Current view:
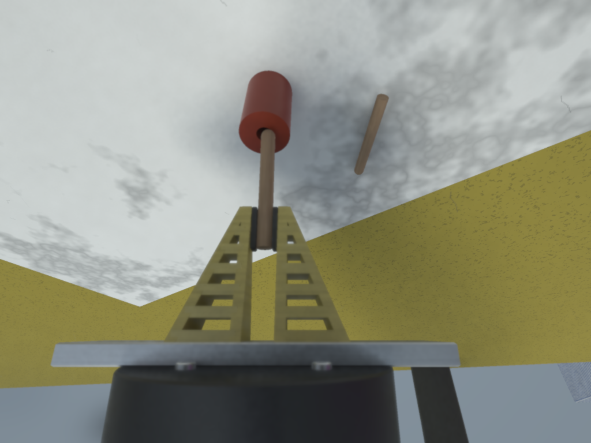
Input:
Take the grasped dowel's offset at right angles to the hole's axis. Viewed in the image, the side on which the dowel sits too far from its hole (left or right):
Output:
Right
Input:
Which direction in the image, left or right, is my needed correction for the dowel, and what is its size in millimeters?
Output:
Left, 1.3 mm
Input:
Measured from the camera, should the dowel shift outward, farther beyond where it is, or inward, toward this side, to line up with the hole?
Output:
Outward
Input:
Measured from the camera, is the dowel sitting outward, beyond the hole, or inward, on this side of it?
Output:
Inward
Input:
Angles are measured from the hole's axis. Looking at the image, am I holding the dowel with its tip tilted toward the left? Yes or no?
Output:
Yes
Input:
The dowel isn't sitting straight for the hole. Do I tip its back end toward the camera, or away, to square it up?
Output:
Toward
